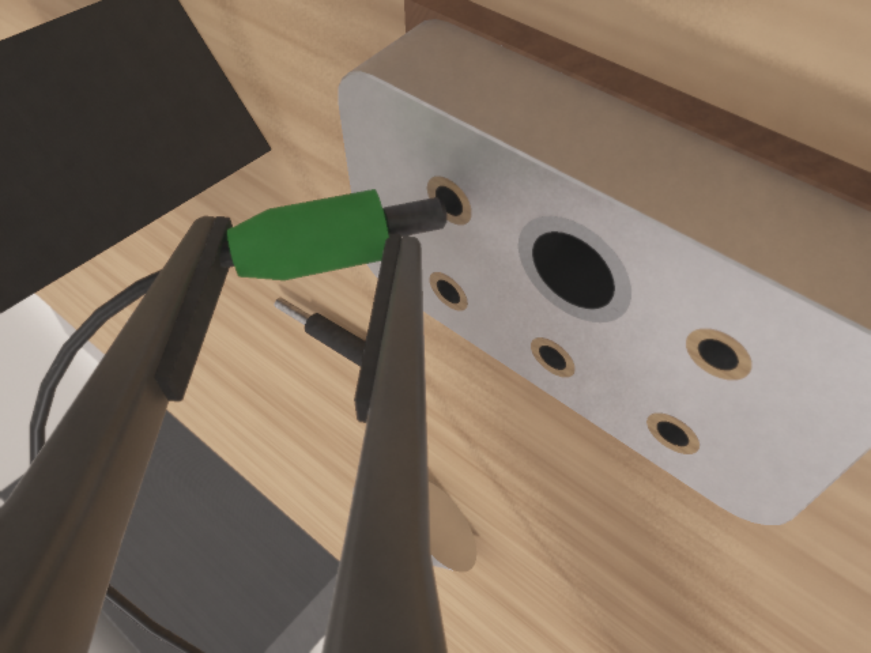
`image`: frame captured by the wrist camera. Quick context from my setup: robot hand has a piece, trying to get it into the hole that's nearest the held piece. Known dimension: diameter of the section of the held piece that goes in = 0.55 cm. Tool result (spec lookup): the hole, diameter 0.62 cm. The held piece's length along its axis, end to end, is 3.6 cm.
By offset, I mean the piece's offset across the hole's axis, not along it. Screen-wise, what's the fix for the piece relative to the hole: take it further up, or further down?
Take it further up on the screen.
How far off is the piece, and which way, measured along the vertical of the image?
1 mm toward the bottom
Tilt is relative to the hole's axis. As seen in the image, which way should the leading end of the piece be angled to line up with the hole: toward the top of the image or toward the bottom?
top
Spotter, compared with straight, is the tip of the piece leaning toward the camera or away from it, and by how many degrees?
Toward the camera, 19°
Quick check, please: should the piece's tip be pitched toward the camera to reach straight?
No
